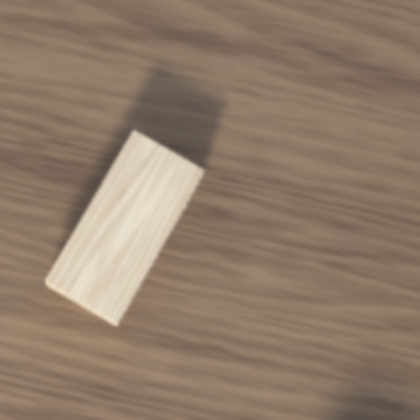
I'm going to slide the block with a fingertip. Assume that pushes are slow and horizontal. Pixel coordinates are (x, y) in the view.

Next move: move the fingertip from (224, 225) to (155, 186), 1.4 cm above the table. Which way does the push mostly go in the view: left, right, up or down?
left

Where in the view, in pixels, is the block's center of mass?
(125, 228)

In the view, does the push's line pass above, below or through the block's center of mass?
Above it

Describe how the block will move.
It slides, and turns counterclockwise by about 35° (seen from above).
